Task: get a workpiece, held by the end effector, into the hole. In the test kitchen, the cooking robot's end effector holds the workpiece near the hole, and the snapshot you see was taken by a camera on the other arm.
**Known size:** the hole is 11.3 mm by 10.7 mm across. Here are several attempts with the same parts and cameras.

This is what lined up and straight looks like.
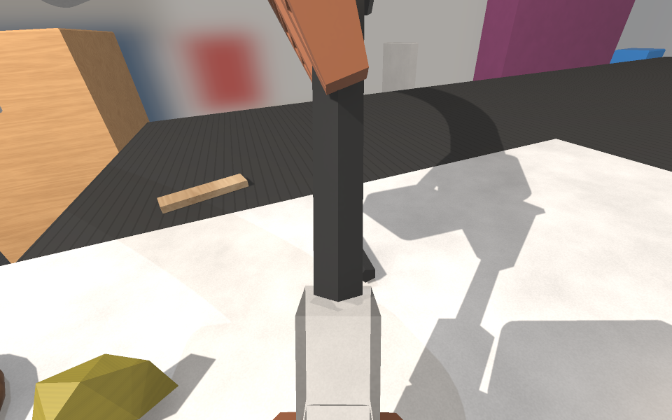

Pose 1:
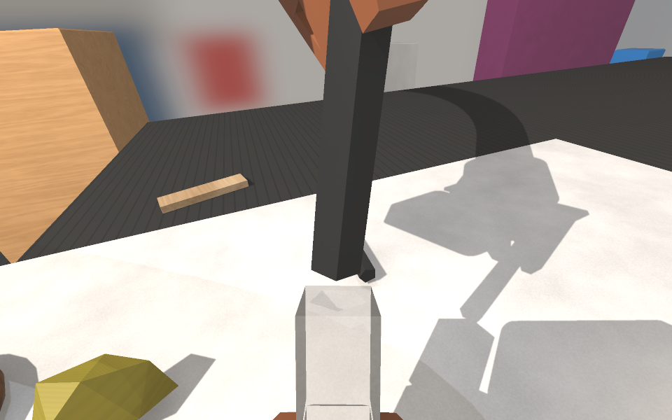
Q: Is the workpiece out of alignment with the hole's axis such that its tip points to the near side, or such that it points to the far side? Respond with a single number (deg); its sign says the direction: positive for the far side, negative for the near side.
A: 13
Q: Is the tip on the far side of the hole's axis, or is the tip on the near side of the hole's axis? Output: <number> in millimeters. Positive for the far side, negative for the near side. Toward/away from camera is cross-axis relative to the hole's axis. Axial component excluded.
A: 0
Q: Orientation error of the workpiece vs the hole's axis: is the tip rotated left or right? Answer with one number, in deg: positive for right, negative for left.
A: -5

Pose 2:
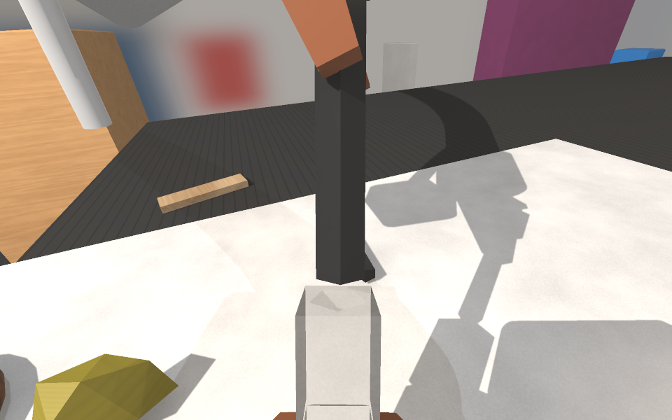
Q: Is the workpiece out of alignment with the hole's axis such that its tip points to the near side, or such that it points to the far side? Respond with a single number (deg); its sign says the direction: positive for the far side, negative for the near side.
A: 0
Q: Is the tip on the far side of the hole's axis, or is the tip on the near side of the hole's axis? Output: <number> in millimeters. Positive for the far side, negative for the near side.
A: 0
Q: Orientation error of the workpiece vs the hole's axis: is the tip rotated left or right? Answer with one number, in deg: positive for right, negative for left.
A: 0

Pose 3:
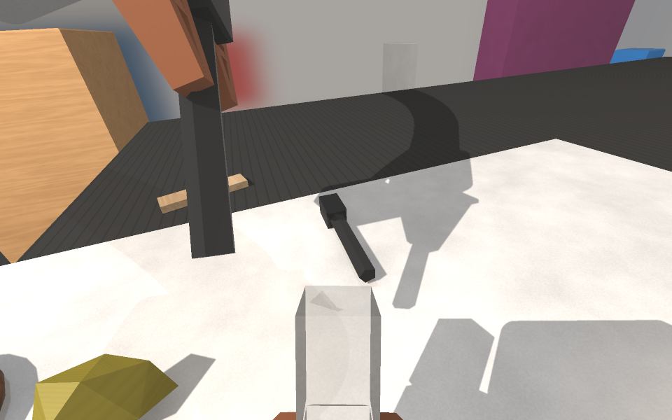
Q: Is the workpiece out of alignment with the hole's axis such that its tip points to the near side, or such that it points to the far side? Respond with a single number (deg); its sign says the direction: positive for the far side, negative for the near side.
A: -13
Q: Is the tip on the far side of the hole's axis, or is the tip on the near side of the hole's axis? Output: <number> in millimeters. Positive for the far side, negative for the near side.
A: 14
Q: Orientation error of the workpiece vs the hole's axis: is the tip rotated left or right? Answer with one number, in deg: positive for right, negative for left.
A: 5

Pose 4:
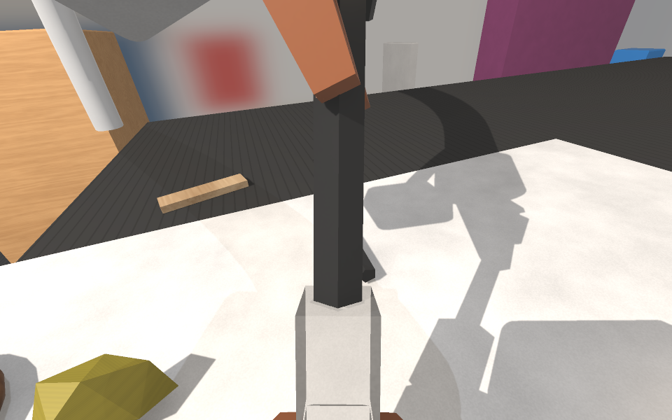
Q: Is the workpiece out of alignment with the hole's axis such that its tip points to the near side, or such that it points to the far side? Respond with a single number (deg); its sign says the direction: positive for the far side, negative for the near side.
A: 0
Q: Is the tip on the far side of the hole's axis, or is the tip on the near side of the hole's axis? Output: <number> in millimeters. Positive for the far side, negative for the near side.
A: 0
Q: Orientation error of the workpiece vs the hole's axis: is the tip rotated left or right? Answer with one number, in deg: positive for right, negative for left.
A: 0

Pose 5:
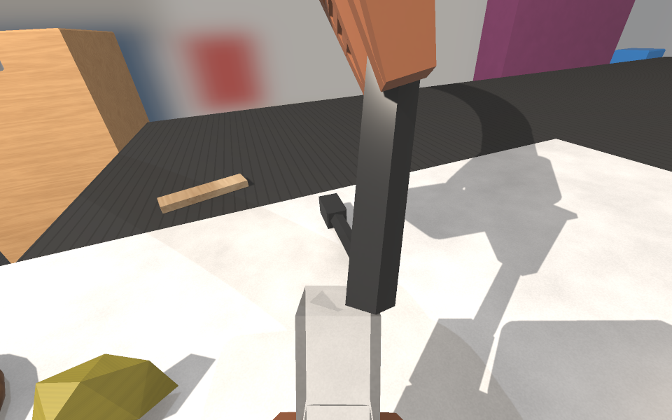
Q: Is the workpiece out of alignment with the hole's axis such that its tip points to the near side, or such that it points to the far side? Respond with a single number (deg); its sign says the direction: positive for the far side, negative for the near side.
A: 2
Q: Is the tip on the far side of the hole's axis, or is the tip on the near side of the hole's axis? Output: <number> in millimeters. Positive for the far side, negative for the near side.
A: -3
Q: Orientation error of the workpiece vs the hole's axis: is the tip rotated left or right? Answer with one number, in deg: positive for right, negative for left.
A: -5

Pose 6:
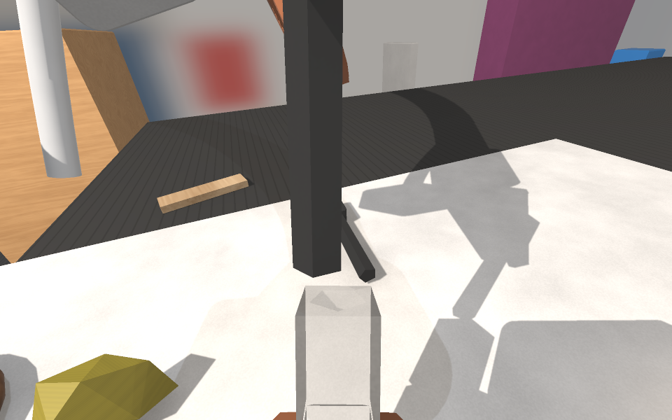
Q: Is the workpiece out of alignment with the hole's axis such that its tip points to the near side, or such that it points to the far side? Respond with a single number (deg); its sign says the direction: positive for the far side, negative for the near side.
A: 10
